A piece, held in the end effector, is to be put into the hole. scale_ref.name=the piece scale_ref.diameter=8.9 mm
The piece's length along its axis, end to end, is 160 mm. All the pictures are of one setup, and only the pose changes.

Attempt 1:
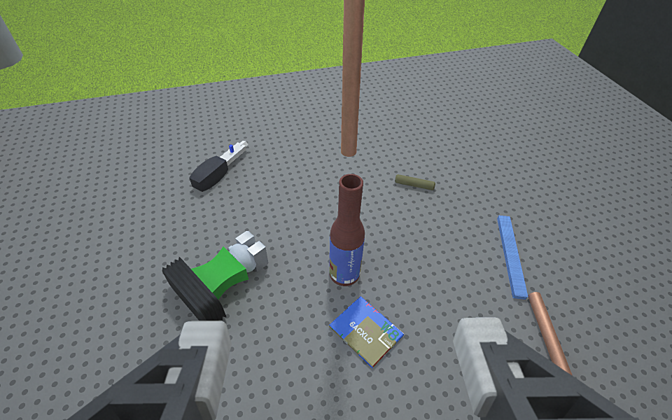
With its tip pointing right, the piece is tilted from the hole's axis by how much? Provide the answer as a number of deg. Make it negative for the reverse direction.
1

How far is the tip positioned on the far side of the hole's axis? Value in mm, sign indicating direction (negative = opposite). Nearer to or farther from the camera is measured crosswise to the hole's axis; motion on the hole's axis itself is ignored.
3.2

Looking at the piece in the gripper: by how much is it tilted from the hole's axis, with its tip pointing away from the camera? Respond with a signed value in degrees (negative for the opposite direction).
-2

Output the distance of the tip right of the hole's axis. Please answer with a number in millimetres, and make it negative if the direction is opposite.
-2.7

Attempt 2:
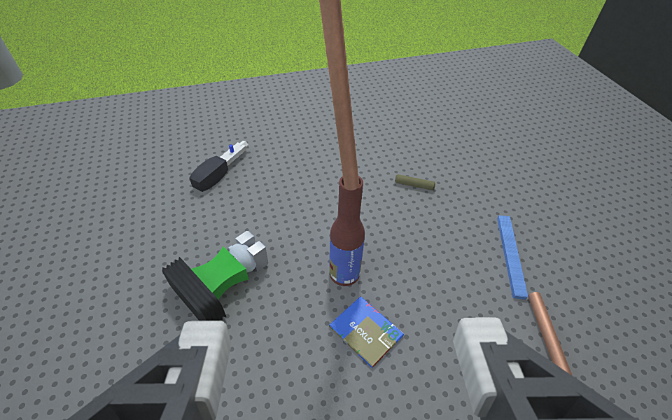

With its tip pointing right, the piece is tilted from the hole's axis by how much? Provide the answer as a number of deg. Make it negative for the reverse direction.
8

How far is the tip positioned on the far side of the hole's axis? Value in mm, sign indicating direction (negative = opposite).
-5.1

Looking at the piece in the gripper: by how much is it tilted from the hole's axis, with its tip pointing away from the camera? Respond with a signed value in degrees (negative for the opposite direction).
-4

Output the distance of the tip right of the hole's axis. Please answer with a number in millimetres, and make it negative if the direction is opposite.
0.4
